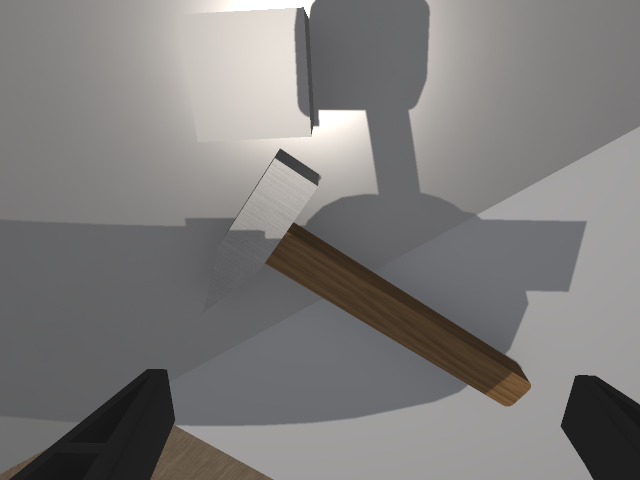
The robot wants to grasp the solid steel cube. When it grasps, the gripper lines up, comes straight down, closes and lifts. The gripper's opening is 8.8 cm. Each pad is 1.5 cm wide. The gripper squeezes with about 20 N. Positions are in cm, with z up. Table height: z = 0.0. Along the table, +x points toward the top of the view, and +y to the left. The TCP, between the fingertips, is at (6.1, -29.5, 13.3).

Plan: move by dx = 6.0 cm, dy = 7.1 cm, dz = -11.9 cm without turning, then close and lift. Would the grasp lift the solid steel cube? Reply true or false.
false

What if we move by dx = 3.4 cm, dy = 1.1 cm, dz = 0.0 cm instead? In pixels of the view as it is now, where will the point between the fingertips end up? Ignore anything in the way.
(319, 260)

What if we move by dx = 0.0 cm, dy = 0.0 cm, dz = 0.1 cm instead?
(370, 401)

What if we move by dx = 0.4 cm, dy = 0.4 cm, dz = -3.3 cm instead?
(344, 305)
